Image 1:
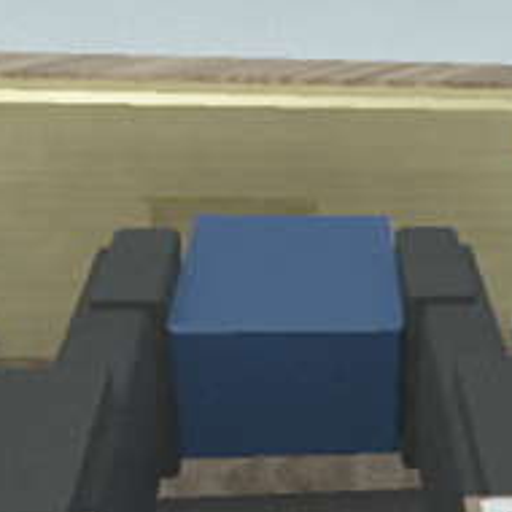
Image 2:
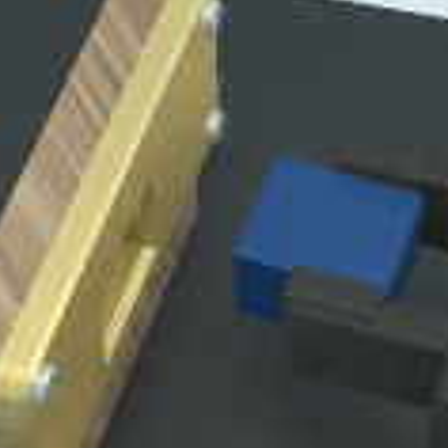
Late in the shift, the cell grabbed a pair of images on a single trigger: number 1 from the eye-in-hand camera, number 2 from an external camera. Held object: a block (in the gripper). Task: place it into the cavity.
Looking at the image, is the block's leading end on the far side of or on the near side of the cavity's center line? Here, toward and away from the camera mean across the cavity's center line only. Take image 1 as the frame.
near side
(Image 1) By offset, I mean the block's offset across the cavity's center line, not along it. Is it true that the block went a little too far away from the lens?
No
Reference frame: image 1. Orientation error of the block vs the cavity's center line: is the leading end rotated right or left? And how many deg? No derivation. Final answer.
right, 1°
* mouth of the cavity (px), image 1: (236, 263)
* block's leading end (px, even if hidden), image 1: (294, 272)
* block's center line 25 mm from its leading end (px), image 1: (289, 384)
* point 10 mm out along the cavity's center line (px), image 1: (232, 296)
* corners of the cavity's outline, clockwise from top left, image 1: (147, 209), (318, 210), (318, 313), (156, 315)
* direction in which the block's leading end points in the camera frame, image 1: [-0.12, -0.47, 0.87]
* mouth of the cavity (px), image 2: (128, 271)
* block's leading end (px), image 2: (255, 232)
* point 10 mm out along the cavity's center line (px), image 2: (182, 285)
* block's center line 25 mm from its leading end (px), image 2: (392, 271)
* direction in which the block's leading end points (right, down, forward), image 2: [-0.95, -0.29, 0.15]
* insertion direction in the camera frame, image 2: [-0.95, -0.27, 0.14]
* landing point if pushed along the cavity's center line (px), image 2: (141, 203)
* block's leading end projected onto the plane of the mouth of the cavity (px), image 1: (294, 205)
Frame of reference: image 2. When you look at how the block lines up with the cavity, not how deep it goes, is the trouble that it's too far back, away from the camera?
No
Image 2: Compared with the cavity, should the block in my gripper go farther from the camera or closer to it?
It should go farther from the camera.
